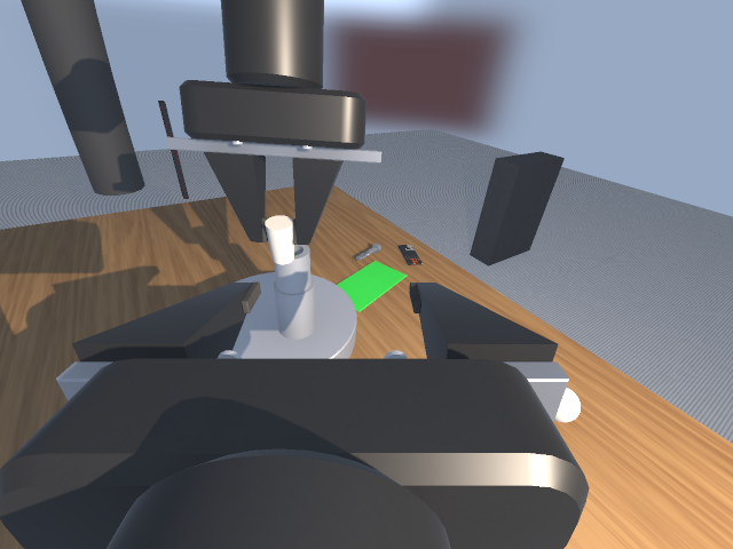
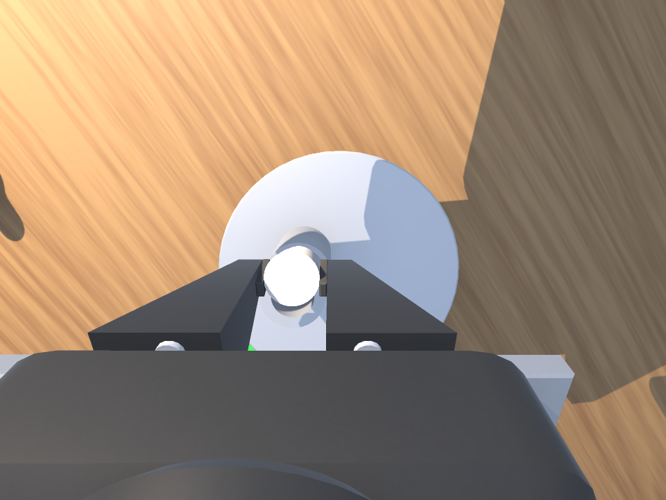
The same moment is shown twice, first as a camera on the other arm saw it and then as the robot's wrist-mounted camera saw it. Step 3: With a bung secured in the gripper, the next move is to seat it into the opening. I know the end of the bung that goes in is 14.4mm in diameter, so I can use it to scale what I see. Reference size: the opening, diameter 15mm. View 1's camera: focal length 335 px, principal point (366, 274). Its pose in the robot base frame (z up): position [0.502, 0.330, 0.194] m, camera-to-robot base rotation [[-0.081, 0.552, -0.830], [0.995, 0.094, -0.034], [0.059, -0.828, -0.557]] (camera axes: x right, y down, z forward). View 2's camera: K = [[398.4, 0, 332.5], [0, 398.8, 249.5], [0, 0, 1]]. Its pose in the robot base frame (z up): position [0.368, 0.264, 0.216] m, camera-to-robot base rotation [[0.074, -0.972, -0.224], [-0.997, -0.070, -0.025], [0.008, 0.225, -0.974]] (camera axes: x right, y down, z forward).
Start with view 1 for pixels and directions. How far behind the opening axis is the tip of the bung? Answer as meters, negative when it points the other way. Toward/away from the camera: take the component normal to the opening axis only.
-0.011

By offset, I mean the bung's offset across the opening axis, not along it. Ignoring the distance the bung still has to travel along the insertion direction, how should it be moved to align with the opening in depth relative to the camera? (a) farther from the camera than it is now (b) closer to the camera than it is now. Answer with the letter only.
a

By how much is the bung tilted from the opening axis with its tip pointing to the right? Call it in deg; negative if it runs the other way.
+1.4

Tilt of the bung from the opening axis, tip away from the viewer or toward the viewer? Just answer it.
away

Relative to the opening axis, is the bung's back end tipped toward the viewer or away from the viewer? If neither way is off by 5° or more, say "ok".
toward
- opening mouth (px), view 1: (291, 250)
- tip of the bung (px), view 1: (283, 258)
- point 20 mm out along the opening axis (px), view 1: (289, 221)
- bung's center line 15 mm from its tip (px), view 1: (280, 237)
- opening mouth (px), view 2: (292, 296)
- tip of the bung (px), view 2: (298, 265)
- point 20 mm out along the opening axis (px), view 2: (286, 319)
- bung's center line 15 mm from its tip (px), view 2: (295, 272)
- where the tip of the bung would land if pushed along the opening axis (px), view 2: (299, 264)
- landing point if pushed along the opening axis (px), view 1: (283, 259)
